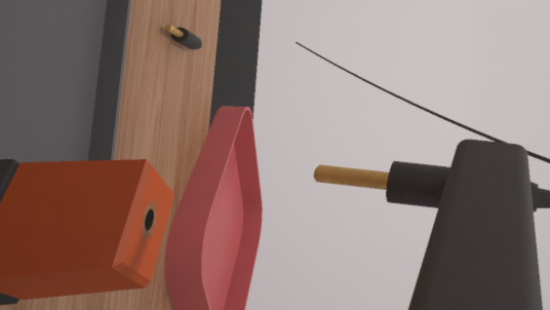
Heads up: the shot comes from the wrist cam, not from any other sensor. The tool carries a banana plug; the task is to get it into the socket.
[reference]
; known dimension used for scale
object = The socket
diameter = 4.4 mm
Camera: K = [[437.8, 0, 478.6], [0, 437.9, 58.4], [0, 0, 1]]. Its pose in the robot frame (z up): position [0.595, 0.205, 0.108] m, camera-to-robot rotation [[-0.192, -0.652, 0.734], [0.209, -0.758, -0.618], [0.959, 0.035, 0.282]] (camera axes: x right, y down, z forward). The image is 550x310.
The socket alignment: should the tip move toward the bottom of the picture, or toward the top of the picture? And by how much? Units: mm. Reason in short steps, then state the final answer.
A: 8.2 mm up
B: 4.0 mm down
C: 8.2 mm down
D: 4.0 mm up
Tip at (316, 173), socket at (149, 219)
Gap along the axis ≈ 32.1 mm
Pushed straight in, it lands at (156, 178)
Its miss has a component of 41.2 px toward the top of the picture
Scale that way ≈ 5.03 px/mm
Offset = 41.2 / 5.03 = 8.2 mm
Answer: C
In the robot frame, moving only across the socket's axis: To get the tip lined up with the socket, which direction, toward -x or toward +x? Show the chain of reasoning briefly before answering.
Move toward the bottom of the picture ≈ 8.2 mm, along [-0.84, -0.55, 0.00]
Move further from the camera ≈ -0.9 mm, along [0.55, -0.84, 0.00]
x: 8.2 × -0.84 + -0.9 × 0.55 = -7.4 mm
Answer: -x
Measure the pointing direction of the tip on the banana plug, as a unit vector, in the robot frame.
[0.29, -0.17, -0.94]
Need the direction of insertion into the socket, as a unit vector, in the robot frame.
[0.00, 0.00, -1.00]
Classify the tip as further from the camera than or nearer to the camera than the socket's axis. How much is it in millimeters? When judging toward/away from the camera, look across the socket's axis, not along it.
0.9 mm further
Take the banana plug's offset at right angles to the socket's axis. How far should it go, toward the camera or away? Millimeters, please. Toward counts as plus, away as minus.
+0.9 mm
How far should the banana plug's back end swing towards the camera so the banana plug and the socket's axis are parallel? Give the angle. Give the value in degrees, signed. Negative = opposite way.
-18
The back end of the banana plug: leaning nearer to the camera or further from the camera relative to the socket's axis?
nearer
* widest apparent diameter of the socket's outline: 23 px
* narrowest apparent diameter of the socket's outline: 8 px
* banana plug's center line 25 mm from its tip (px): (421, 184)
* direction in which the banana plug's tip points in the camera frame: [-0.99, -0.10, 0.05]
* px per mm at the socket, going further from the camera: 2.0
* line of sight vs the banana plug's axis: 69°
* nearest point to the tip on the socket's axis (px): (314, 209)
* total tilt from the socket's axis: 20°
